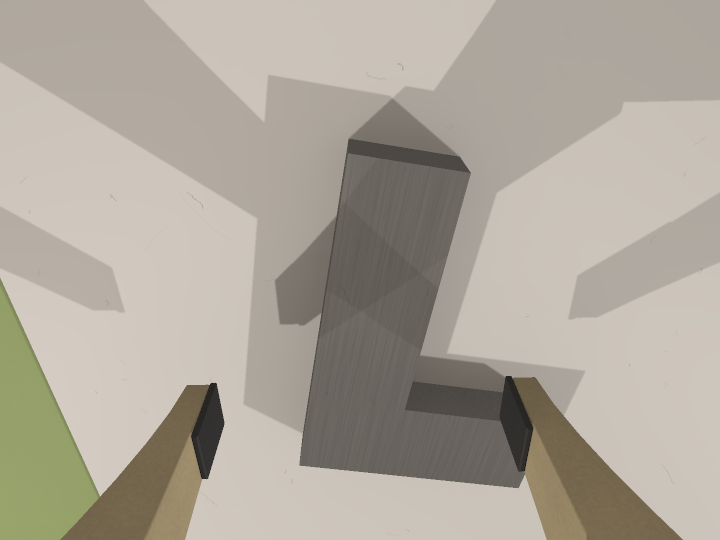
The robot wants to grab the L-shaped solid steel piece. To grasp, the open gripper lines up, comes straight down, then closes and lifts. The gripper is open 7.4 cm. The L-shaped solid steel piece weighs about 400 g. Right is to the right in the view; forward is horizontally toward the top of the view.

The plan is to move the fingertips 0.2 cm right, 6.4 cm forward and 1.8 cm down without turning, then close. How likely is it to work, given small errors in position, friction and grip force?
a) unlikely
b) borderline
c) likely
b

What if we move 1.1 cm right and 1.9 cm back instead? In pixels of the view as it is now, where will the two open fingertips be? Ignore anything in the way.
[268, 454] and [530, 448]

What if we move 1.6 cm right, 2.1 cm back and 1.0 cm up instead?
[282, 488] and [559, 481]

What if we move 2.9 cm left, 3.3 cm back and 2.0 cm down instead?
[159, 437] and [384, 432]
